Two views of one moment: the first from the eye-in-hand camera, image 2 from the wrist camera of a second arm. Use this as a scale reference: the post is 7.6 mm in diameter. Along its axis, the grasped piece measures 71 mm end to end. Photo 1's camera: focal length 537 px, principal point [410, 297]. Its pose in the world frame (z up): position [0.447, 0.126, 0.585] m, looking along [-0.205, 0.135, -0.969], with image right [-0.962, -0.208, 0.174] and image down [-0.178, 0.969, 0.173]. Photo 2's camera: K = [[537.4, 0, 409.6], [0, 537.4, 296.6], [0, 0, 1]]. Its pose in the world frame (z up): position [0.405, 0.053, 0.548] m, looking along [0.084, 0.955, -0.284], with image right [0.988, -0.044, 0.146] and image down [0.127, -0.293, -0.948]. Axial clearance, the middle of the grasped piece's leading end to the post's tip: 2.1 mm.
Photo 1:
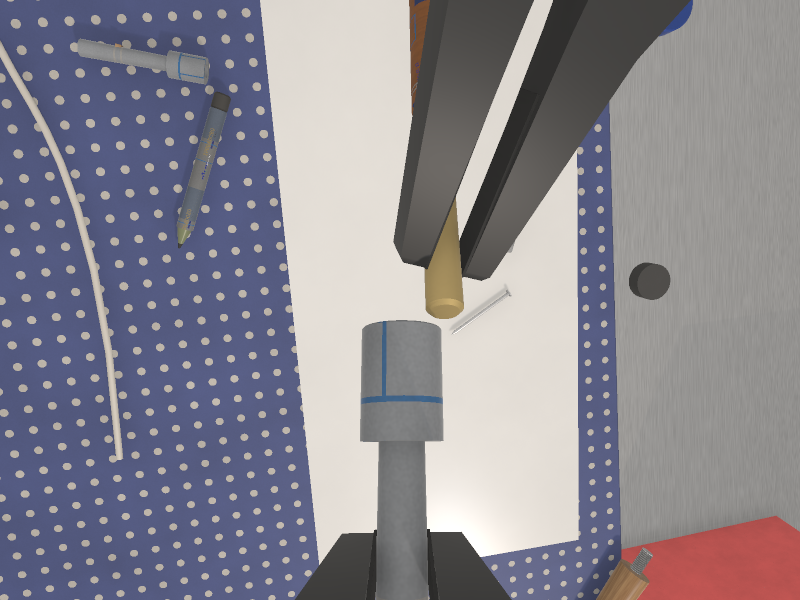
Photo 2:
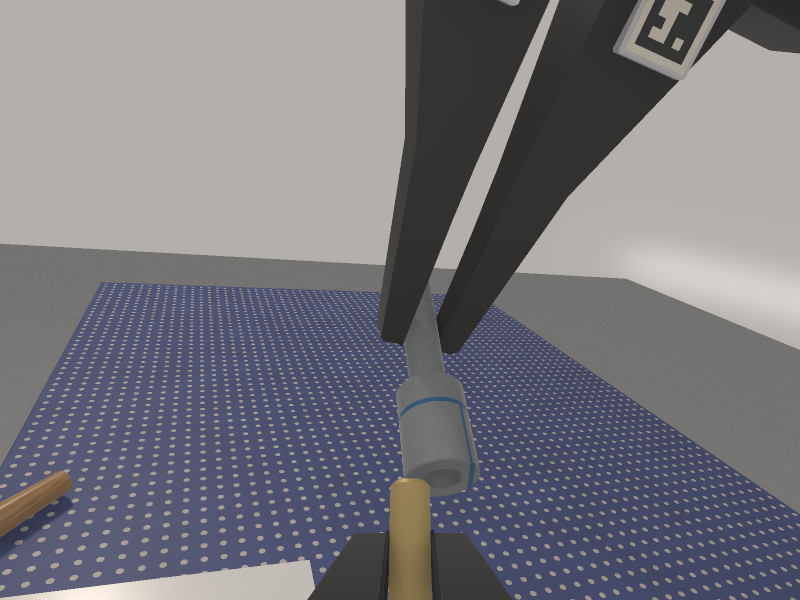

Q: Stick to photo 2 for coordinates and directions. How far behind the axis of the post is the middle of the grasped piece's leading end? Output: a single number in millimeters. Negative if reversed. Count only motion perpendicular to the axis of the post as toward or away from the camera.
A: +6.3

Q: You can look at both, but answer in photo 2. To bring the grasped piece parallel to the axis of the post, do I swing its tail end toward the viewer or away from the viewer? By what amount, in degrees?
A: 14° toward

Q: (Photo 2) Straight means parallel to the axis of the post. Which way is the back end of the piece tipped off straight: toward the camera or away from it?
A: The back end is tipped away from the camera.

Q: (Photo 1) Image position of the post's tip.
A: [445, 312]

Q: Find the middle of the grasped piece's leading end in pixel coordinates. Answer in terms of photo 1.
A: [401, 328]

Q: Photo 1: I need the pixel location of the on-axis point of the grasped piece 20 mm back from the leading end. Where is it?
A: [401, 432]

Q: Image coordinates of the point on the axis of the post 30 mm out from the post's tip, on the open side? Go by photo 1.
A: [453, 468]

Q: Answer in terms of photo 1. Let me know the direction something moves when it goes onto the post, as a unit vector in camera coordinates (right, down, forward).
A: [-0.01, -0.86, 0.51]

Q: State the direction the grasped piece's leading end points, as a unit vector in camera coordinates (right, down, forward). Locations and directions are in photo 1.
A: [-0.01, -0.96, 0.27]

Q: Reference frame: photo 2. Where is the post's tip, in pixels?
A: [410, 482]

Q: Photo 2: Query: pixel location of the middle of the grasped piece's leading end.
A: [442, 479]

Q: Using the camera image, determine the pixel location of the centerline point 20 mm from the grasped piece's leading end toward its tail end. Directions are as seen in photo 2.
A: [430, 398]

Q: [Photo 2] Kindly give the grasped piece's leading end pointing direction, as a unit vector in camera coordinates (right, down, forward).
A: [0.10, 0.69, -0.72]

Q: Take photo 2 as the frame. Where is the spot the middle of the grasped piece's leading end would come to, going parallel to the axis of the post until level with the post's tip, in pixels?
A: [442, 489]

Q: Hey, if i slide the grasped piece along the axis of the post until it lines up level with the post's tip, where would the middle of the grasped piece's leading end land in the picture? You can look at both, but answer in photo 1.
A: [401, 319]

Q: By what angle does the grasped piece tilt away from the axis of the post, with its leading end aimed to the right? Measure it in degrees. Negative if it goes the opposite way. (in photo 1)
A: +1

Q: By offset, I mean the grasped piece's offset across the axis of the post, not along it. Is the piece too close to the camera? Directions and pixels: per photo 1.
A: No.

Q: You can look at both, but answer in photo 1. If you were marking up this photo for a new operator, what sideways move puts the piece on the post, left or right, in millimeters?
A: Right, 8.7 mm

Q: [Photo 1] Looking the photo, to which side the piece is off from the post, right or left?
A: Left
